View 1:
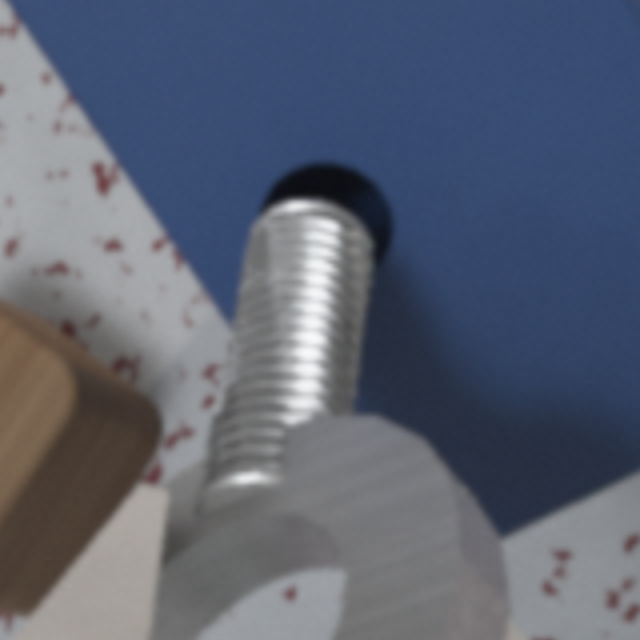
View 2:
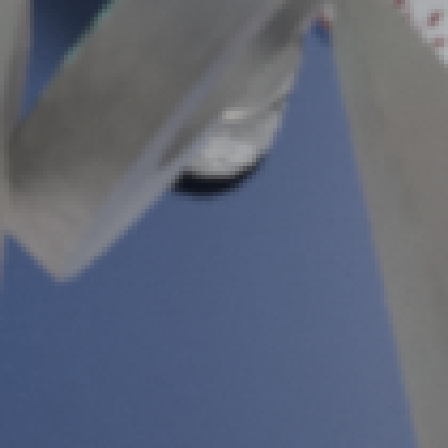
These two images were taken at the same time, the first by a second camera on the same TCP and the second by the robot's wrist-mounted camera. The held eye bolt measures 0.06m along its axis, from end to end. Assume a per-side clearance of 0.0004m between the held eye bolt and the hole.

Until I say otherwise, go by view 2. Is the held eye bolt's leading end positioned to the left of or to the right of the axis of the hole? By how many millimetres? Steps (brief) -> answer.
Leading end at (213, 110), hole at (202, 126)
Gap along the axis ≈ 1.5 mm
Pushed straight in, it lands at (211, 107)
Its miss has a component of 9.0 px to the right
Scale that way ≈ 13.03 px/mm
Offset = 9.0 / 13.03 = 0.7 mm
Answer: 0.7 mm right
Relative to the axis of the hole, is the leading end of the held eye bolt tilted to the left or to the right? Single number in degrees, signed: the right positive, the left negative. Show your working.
Leading end at (213, 110)
30 mm back along its center line: (226, 39)
If it were straight, that would be at (254, 187)
The difference has a component of 24.8 px to the left
At about 15.86 px/mm, that's 24.8 / 15.86 = 1.6 mm
Its rear end leans asin(1.6 / 30) = 3° that way, so its leading end points to the right
Answer: +3
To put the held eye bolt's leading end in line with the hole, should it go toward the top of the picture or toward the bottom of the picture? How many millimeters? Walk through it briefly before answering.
Leading end at (213, 110), hole at (202, 126)
Gap along the axis ≈ 1.5 mm
Pushed straight in, it lands at (211, 107)
Its miss has a component of 19.0 px toward the top of the picture
Scale that way ≈ 13.3 px/mm
Offset = 19.0 / 13.3 = 1.4 mm
Answer: 1.4 mm down
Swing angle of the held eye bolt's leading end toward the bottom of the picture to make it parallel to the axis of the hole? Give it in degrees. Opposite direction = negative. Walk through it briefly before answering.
Leading end at (213, 110)
30 mm back along its center line: (226, 39)
If it were straight, that would be at (254, 187)
The difference has a component of 144.7 px toward the top of the picture
At about 16.2 px/mm, that's 144.7 / 16.2 = 8.9 mm
Its rear end leans asin(8.9 / 30) = 17° that way, so its leading end points toward the bottom of the picture
Answer: -17
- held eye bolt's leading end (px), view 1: (311, 246)
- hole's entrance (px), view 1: (326, 225)
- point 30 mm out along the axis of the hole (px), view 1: (288, 396)
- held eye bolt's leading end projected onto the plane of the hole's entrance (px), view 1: (313, 239)
